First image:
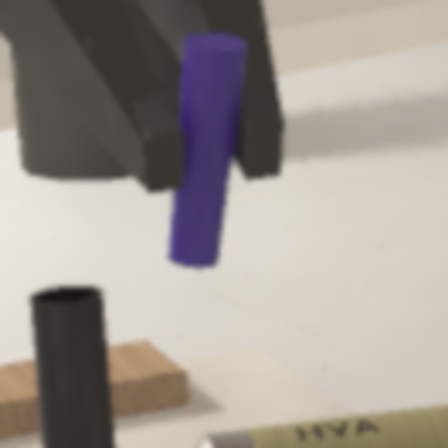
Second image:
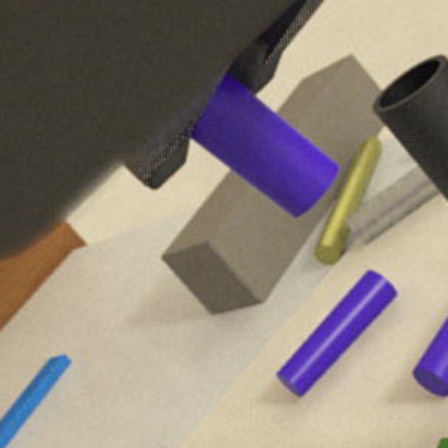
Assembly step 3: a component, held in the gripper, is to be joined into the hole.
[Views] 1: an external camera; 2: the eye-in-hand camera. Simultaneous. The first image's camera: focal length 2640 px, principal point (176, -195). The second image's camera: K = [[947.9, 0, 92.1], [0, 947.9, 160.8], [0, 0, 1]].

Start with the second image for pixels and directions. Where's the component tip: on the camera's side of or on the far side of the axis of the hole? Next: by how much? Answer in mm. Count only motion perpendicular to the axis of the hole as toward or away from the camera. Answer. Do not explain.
19 mm to the camera's side
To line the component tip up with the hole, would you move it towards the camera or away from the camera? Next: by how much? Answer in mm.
19 mm away
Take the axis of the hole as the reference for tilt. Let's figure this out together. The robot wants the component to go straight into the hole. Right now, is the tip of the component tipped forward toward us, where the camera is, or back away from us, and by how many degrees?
Forward toward us, 4 degrees.
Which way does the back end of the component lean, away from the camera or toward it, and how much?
Away from the camera, 4 degrees.
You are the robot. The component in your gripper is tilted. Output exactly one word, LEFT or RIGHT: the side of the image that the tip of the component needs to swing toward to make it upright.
LEFT
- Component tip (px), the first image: (193, 259)
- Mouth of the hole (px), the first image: (66, 294)
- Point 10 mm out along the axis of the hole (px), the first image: (62, 244)
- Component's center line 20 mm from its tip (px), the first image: (203, 164)
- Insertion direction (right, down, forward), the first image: [0.08, 0.99, 0.08]
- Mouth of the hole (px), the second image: (408, 83)
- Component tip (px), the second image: (315, 191)
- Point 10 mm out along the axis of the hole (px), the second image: (372, 38)
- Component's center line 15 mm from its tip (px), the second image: (239, 130)
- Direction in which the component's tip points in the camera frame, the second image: [0.78, 0.62, 0.04]
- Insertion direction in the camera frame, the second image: [0.66, 0.74, 0.14]
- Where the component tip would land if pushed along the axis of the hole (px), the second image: (320, 196)
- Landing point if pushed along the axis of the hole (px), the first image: (193, 265)
